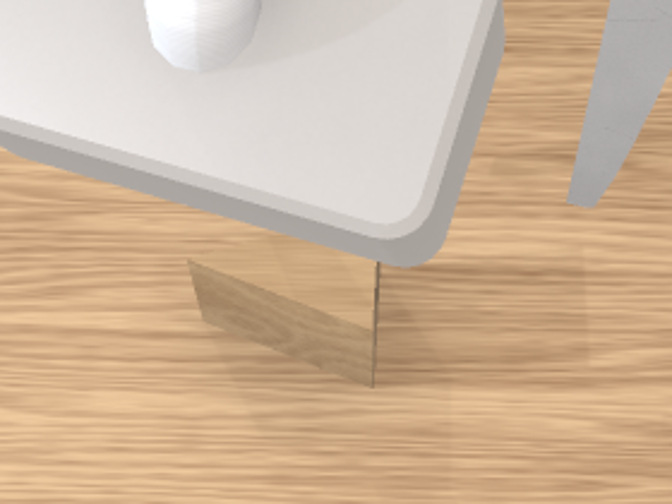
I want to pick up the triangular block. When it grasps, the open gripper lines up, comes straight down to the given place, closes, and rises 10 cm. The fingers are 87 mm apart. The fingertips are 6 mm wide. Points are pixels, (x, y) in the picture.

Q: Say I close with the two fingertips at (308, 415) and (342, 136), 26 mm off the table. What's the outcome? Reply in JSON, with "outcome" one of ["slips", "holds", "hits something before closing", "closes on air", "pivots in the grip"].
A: {"outcome": "holds"}
